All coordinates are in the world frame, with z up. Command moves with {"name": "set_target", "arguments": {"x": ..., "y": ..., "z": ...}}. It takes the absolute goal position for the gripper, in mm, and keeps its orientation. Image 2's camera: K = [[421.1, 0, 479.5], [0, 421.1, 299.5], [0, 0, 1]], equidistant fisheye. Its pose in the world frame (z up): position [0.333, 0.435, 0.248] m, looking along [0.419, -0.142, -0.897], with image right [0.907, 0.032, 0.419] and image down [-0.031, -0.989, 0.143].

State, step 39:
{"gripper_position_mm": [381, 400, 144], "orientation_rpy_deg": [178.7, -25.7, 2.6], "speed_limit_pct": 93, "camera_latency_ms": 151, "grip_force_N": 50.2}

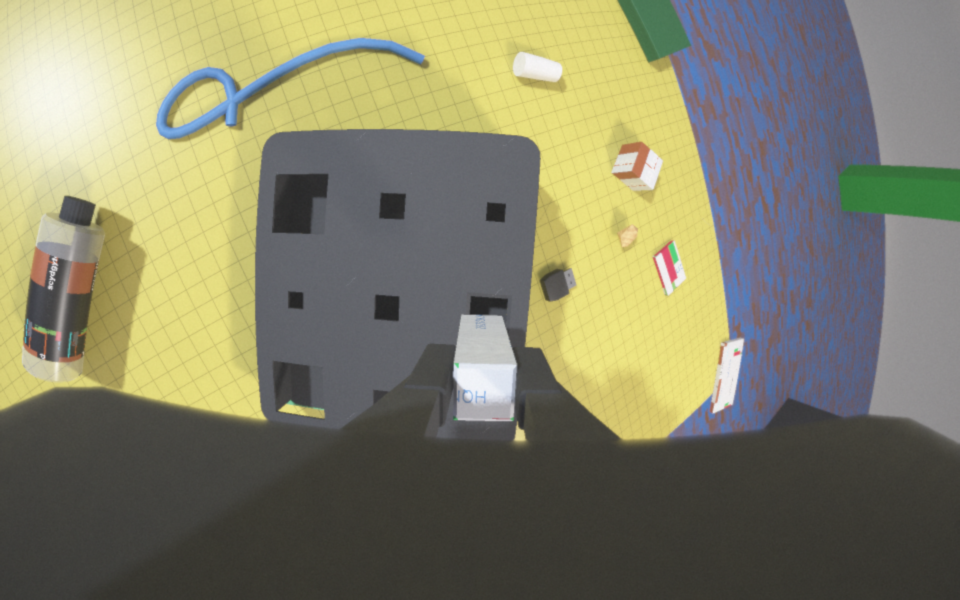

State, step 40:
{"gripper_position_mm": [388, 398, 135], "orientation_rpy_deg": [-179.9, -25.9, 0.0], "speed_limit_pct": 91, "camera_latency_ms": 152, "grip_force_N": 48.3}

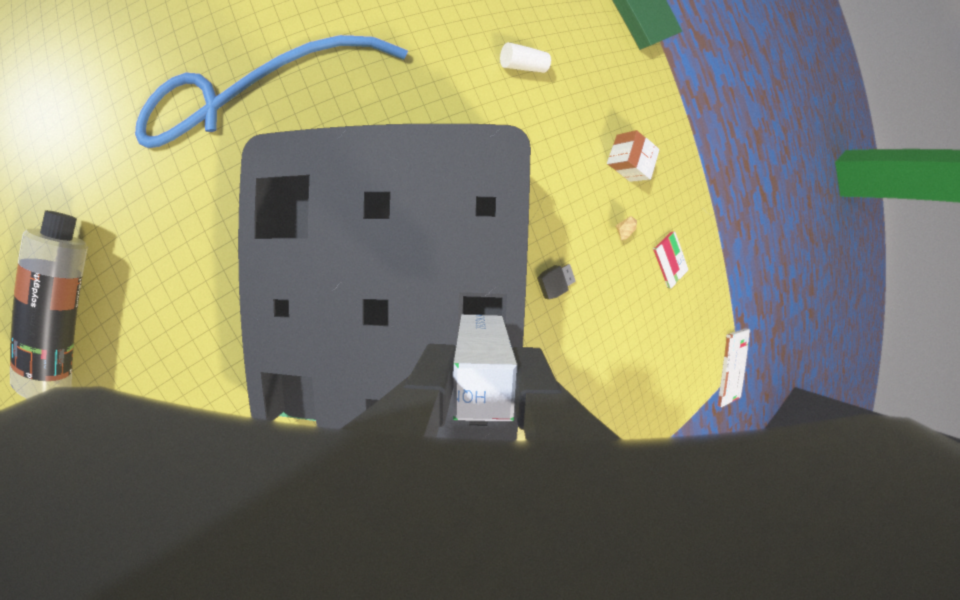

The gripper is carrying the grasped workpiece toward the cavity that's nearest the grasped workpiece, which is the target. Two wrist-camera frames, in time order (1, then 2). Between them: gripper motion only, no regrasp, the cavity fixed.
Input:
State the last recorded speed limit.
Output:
91%

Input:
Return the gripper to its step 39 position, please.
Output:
{"name": "set_target", "arguments": {"x": 381, "y": 400, "z": 144}}
